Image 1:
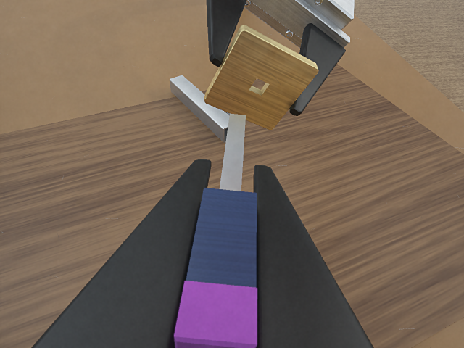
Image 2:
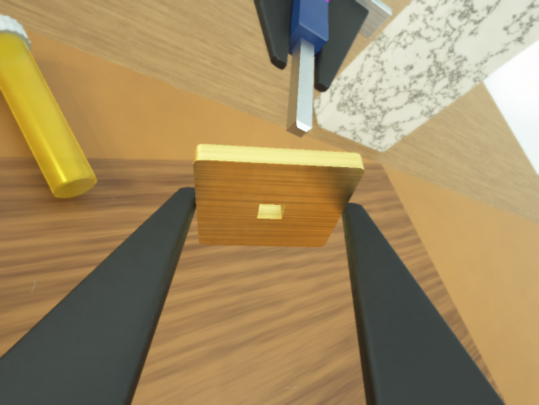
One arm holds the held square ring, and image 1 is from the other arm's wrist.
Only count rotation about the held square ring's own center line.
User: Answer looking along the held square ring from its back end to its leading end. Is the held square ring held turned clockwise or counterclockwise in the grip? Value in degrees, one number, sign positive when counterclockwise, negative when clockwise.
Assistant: -4

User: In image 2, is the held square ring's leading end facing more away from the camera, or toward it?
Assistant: away
